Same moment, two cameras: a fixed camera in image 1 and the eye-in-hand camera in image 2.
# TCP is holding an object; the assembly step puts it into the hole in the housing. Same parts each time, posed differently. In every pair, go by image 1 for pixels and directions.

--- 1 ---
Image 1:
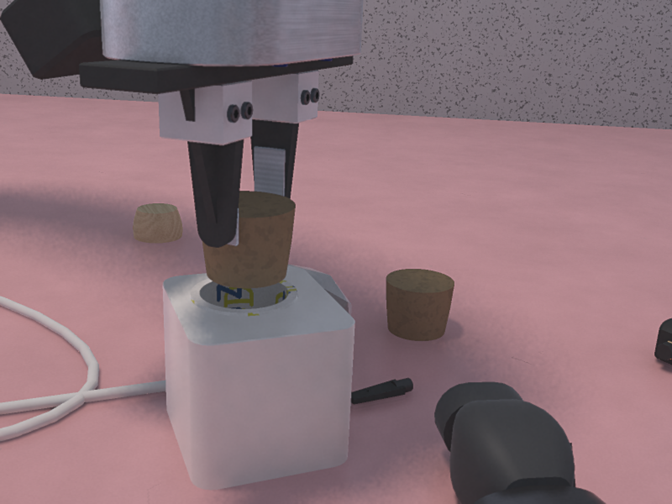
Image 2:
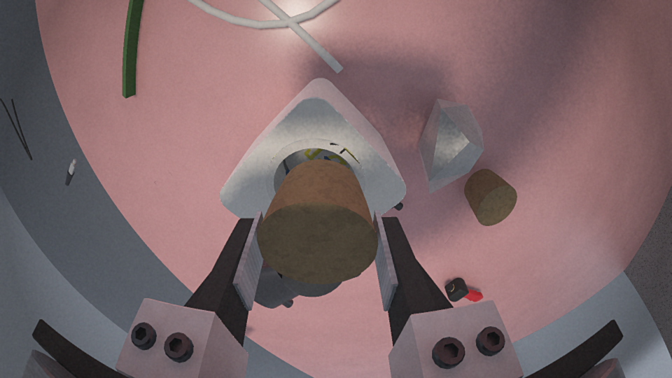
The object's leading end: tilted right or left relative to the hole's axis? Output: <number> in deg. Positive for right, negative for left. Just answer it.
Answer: 0
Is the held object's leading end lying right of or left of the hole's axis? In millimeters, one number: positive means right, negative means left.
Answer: 0.8
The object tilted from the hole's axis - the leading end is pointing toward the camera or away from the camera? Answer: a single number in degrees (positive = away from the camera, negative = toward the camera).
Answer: 1
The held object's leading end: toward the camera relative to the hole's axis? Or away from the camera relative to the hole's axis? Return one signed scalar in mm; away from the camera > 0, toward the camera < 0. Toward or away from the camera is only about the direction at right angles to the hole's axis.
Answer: 2.4
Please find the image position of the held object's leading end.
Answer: (246, 273)
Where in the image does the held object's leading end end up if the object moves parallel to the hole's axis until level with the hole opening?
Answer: (246, 289)

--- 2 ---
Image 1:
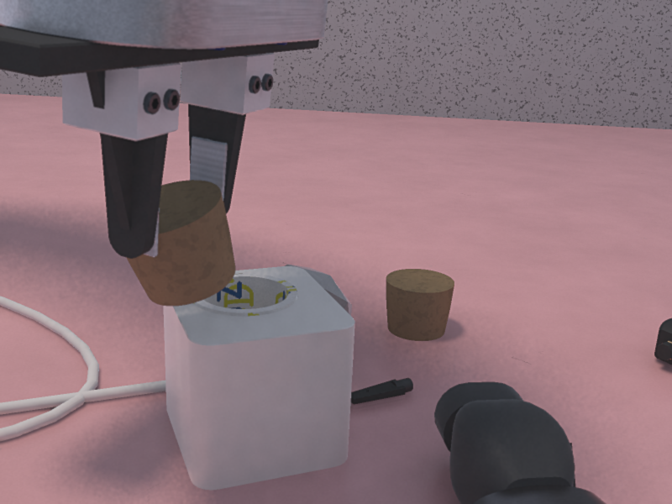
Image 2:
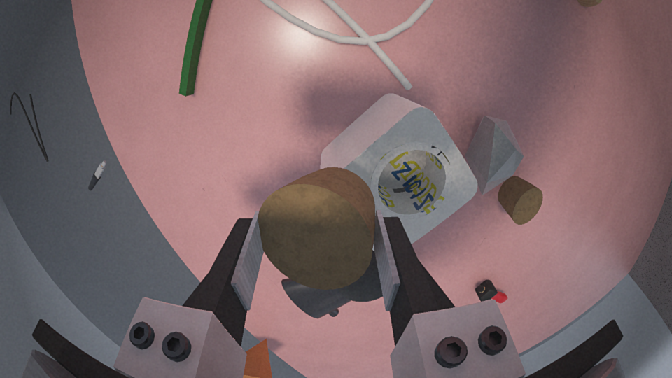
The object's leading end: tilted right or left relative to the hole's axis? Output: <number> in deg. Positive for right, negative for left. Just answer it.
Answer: 15
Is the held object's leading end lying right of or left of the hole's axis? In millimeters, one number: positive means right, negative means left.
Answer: -16.8
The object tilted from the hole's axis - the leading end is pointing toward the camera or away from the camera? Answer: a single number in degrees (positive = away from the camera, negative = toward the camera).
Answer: 11
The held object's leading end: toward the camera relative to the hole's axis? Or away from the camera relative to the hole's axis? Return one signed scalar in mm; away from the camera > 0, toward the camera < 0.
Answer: -28.5
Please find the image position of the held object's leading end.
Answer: (191, 279)
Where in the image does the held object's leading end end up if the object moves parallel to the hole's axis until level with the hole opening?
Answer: (192, 326)

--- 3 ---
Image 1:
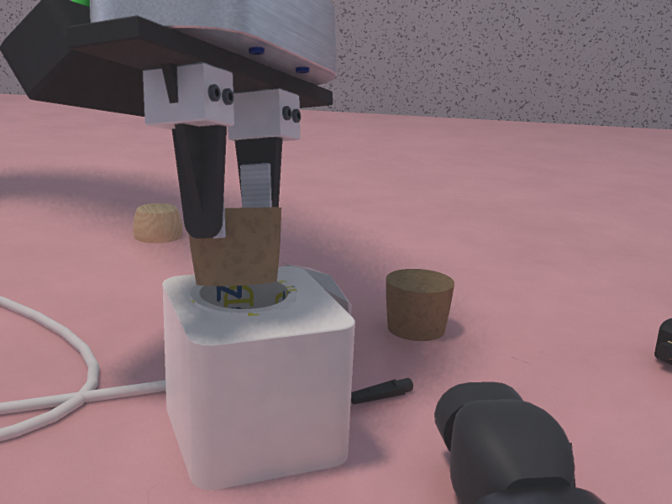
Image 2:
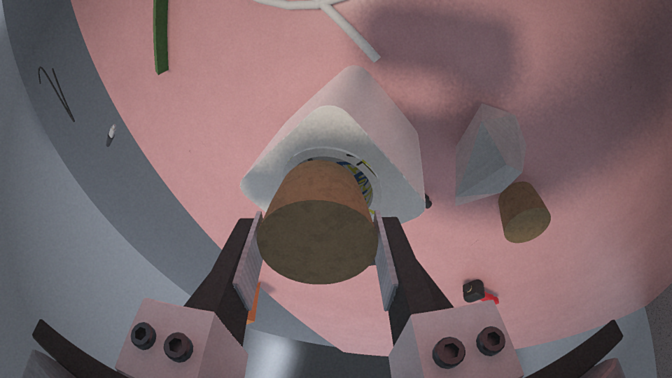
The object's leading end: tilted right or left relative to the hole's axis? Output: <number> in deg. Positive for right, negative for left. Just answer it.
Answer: 2
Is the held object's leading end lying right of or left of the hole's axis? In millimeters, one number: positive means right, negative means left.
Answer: -2.5
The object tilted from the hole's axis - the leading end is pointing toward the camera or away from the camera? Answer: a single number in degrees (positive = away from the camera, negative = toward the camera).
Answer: -17
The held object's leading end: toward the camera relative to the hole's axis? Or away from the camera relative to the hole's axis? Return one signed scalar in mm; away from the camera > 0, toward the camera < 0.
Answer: -1.7
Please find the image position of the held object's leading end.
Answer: (236, 282)
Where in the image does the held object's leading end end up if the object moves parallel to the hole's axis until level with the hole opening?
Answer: (236, 293)
